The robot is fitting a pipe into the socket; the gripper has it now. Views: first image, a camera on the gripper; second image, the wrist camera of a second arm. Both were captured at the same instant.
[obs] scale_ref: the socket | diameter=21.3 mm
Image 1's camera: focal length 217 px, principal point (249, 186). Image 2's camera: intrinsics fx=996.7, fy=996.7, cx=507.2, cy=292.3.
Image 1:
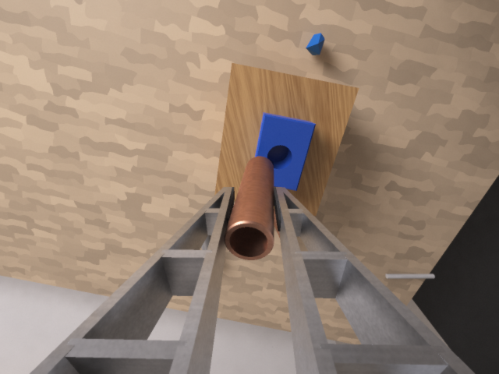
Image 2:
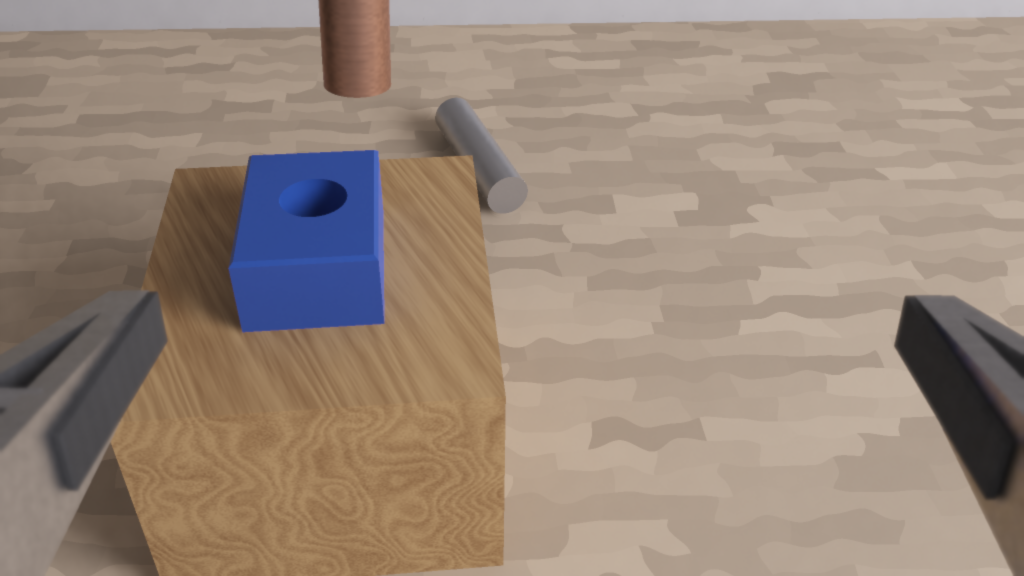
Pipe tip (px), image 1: (259, 169)
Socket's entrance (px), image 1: (279, 157)
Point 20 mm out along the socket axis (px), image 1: (281, 163)
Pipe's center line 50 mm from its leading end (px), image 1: (253, 207)
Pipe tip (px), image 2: (357, 84)
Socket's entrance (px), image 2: (313, 197)
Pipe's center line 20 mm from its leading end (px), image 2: (354, 17)
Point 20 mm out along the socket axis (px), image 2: (305, 142)
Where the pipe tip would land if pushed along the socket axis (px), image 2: (367, 190)
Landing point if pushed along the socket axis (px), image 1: (259, 156)
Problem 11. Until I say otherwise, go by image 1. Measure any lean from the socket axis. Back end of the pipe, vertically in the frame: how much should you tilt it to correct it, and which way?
5°, up
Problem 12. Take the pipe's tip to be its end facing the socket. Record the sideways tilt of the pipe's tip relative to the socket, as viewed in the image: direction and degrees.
Right, 3°
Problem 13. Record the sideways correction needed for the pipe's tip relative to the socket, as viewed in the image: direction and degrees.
Left, 3°
